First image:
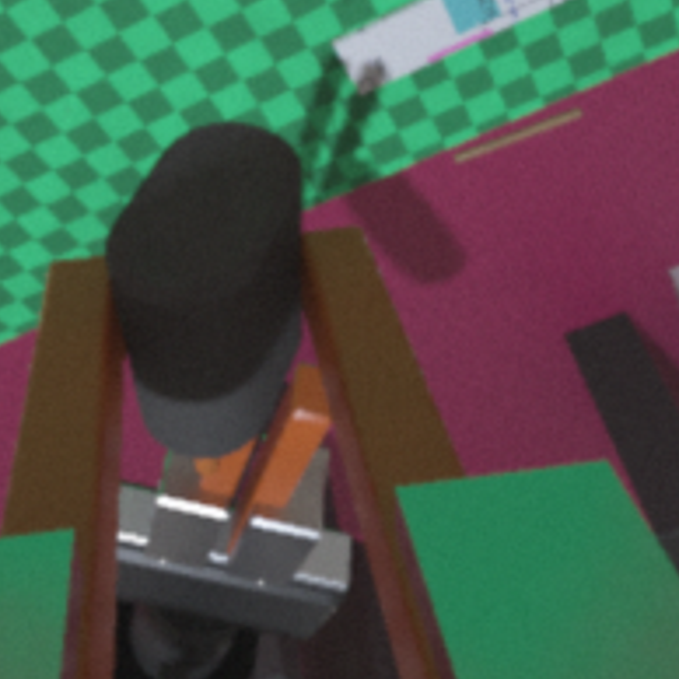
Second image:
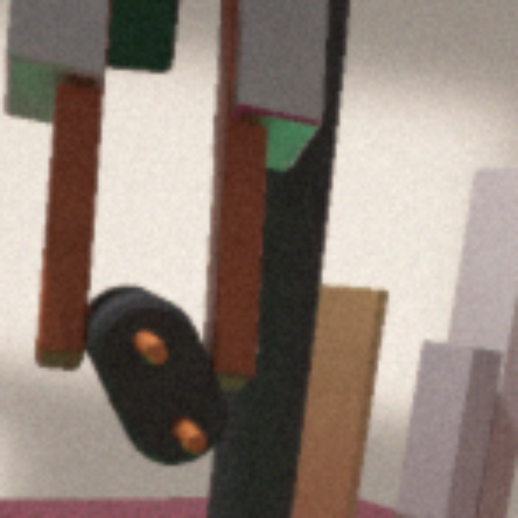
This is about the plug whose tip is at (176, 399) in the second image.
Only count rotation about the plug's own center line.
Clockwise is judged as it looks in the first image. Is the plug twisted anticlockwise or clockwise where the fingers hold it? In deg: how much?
30 degrees clockwise
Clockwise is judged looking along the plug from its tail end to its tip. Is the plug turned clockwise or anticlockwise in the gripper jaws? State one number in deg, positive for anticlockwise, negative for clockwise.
-30
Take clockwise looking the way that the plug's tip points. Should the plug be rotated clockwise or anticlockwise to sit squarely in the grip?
Anticlockwise
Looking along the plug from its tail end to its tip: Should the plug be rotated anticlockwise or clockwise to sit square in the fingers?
Anticlockwise
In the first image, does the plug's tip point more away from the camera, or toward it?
Away
